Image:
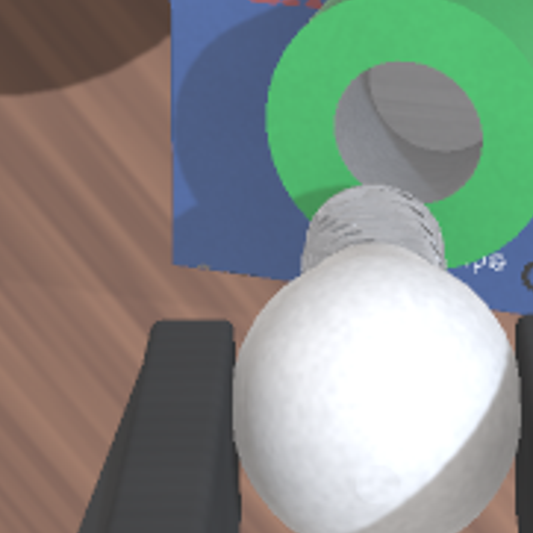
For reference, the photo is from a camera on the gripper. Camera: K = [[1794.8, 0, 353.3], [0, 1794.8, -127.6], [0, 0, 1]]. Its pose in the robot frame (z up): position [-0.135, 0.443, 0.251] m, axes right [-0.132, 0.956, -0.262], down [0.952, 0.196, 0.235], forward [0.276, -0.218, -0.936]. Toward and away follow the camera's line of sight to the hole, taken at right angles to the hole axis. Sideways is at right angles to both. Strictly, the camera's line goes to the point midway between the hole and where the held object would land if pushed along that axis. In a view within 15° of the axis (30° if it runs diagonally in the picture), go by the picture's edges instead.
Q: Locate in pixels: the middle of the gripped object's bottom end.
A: (373,245)
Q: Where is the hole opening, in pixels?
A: (407,133)
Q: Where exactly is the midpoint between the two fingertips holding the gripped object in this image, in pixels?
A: (376,418)
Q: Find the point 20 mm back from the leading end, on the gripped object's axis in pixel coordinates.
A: (375,365)
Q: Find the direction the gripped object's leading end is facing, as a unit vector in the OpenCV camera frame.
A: [0.00, -0.24, 0.97]
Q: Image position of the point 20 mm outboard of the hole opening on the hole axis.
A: (344,233)
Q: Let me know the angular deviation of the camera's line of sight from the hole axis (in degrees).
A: 26 degrees
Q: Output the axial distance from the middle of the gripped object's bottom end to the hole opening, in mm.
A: 3.4 mm
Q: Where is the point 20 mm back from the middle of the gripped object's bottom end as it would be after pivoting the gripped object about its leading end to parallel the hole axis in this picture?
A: (305,361)
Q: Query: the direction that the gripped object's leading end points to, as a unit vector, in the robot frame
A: [0.04, -0.26, -0.97]
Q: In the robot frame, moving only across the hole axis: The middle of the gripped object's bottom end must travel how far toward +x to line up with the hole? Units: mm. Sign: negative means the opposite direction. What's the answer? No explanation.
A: -9.2
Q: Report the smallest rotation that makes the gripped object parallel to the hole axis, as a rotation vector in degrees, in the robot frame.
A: [15, 2, 0]
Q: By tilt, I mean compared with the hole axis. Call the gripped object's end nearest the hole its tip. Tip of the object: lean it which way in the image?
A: Right
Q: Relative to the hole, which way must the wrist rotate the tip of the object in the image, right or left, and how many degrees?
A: Right, 13 degrees
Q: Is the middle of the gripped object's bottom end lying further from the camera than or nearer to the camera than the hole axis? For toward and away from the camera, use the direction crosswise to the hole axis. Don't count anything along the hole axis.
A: further
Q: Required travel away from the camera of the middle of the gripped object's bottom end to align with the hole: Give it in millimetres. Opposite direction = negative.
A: -8.9
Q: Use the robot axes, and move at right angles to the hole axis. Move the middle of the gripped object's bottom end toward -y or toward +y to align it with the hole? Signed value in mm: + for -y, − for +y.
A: -0.8
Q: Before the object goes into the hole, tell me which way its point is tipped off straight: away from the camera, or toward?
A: Away
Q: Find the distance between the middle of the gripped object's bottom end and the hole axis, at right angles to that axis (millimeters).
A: 9.2 mm
